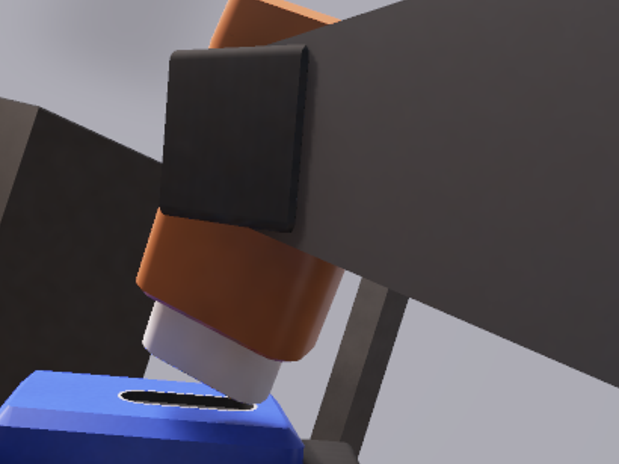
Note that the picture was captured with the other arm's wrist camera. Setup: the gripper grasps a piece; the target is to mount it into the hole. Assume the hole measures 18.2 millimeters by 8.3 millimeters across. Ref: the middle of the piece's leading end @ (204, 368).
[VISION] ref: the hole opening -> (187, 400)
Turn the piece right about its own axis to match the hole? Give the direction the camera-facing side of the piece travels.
yes
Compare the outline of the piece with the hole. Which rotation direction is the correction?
Counterclockwise
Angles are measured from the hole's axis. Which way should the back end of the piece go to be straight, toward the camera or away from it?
Away from the camera, by 19°.
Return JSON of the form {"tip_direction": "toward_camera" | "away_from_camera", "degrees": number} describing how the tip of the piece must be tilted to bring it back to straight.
{"tip_direction": "toward_camera", "degrees": 19}
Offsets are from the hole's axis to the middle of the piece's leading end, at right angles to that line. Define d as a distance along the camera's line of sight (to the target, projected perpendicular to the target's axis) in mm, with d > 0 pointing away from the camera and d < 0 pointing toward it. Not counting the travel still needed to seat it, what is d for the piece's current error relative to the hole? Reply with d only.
-8
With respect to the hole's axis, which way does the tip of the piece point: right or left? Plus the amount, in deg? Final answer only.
left, 13°
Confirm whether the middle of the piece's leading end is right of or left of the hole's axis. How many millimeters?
right, 2 mm
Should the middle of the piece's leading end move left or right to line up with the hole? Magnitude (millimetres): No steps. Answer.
left, 2 mm
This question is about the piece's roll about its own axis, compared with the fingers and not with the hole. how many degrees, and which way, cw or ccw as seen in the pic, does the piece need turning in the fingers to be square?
21° cw
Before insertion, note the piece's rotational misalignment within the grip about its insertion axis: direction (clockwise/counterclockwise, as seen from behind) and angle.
Counterclockwise, 21°
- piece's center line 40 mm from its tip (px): (310, 69)
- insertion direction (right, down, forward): [-0.07, 1.00, 0.00]
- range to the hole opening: 12.4 cm
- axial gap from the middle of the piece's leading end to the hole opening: 6 mm
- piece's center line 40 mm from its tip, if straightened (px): (227, 55)
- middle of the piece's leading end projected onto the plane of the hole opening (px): (201, 414)
